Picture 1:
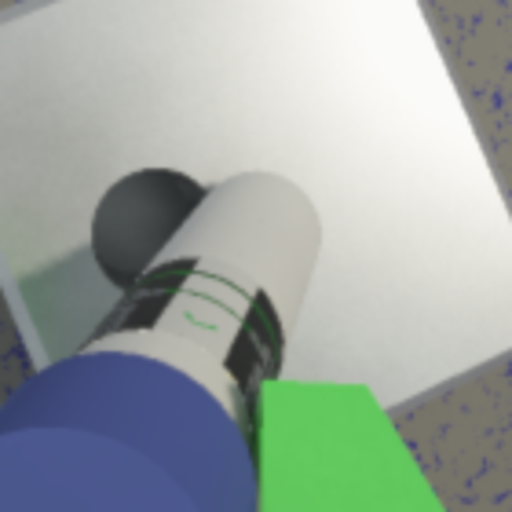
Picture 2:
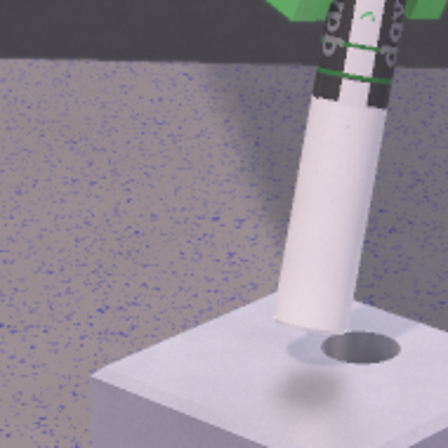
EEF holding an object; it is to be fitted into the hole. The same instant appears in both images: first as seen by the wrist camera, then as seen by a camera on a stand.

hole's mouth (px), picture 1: [156, 233]
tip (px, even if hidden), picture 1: [259, 231]
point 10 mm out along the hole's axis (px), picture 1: [162, 237]
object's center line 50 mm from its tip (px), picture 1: [191, 354]
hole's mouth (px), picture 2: [360, 347]
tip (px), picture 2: [309, 327]
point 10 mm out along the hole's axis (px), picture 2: [361, 302]
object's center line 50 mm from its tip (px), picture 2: [352, 85]
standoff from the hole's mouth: 6.8 mm
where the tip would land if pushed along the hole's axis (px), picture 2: [309, 358]
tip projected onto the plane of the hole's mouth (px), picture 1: [251, 229]
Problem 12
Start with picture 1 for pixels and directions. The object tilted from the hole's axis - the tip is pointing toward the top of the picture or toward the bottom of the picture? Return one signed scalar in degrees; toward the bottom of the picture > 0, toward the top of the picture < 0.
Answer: -9
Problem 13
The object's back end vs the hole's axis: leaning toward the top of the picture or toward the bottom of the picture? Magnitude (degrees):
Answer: down, 9 degrees
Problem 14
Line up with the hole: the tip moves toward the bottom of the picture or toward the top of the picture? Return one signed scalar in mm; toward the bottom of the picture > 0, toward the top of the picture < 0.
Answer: +0.4
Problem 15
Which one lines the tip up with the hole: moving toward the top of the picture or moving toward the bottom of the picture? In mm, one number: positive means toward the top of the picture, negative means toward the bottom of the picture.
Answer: -0.4
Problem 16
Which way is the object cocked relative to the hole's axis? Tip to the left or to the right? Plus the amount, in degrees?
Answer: right, 15 degrees
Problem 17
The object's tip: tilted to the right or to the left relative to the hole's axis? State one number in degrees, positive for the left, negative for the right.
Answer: -15
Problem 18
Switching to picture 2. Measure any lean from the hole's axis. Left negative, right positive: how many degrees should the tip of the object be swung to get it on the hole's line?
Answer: 9°
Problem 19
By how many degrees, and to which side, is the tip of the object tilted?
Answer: 9° to the left
